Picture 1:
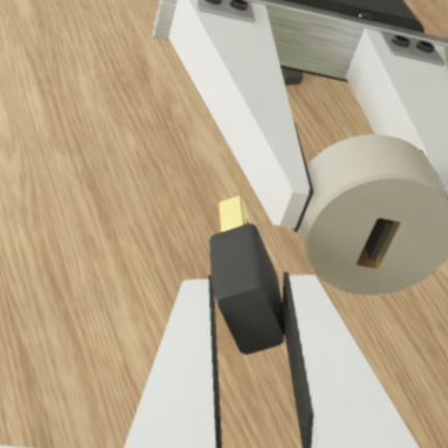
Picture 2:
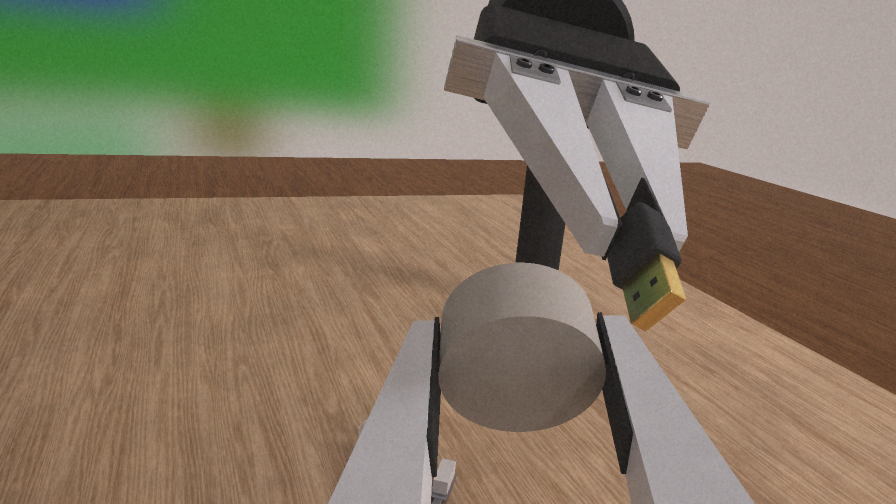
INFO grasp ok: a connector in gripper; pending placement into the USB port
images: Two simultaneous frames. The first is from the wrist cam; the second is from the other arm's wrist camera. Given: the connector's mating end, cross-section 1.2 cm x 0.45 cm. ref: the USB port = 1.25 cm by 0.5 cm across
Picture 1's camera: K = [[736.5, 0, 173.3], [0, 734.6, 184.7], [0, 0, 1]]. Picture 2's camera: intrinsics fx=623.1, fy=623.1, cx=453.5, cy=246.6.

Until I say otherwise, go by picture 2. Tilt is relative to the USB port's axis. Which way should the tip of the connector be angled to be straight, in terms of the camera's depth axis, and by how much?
Toward the camera, 4°
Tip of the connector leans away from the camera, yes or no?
Yes
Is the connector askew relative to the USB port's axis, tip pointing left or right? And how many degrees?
3° left
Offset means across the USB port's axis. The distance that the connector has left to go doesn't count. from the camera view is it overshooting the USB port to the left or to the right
to the right
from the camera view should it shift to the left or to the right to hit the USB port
to the left
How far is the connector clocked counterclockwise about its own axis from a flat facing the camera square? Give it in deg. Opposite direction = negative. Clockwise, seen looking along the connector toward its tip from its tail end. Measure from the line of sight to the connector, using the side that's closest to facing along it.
-36
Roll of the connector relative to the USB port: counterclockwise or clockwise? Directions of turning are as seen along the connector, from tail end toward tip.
counterclockwise
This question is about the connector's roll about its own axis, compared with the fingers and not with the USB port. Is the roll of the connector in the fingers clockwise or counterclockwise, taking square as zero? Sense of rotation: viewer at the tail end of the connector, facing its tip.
counterclockwise
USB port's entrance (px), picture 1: (377, 244)
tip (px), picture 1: (239, 223)
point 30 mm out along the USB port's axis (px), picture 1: (418, 353)
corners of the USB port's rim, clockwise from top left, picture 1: (377, 217), (401, 222), (377, 269), (355, 265)
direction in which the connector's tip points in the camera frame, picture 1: [0.02, -0.48, 0.88]
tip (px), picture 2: (658, 312)
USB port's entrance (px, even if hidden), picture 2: (517, 324)
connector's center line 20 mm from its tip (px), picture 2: (640, 250)
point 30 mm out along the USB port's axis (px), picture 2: (510, 241)
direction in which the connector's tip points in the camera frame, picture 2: [-0.05, 0.64, -0.77]
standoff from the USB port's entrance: 2.3 mm
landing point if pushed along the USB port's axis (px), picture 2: (660, 319)
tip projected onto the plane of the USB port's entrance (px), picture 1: (239, 216)
